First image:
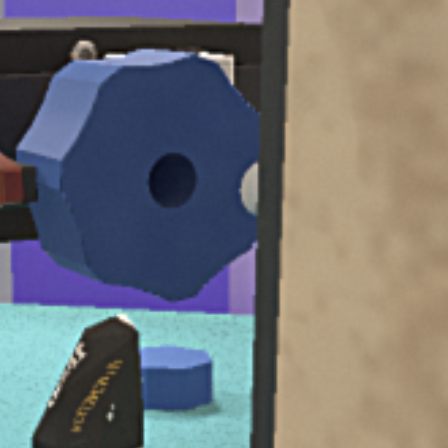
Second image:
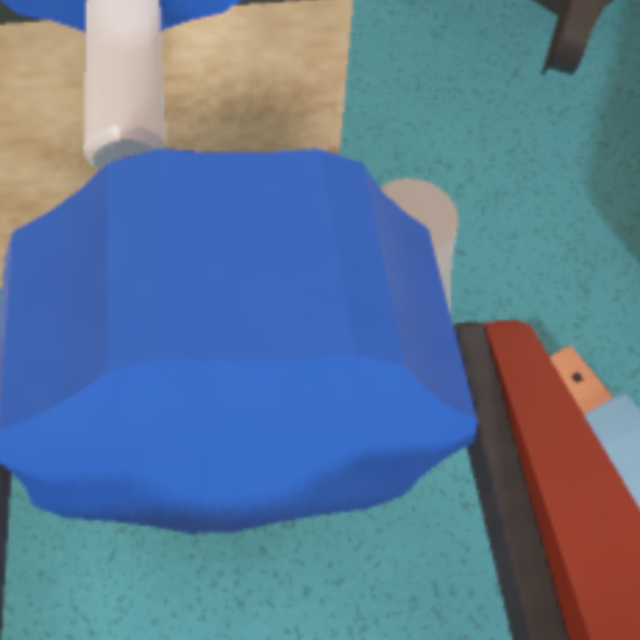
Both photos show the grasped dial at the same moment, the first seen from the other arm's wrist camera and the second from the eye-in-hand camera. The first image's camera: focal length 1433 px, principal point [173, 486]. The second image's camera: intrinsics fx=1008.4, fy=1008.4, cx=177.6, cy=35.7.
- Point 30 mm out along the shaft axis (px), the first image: [157, 163]
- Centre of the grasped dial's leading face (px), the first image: [172, 180]
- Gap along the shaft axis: 11 mm
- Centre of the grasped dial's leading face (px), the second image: [217, 263]
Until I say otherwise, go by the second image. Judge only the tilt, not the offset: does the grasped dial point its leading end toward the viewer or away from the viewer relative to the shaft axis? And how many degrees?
0°
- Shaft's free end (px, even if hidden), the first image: [260, 187]
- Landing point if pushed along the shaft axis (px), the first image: [213, 190]
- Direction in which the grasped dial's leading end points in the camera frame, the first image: [0.48, 0.29, -0.82]
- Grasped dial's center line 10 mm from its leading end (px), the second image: [226, 380]
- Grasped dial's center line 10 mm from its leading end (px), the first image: [139, 172]
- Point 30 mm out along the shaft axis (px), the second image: [130, 504]
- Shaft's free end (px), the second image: [125, 158]
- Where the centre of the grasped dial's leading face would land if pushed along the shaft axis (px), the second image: [208, 151]
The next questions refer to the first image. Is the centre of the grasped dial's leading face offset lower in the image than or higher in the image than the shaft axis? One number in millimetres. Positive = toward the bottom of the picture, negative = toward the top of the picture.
2
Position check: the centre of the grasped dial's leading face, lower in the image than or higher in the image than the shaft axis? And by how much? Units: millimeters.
2 mm lower
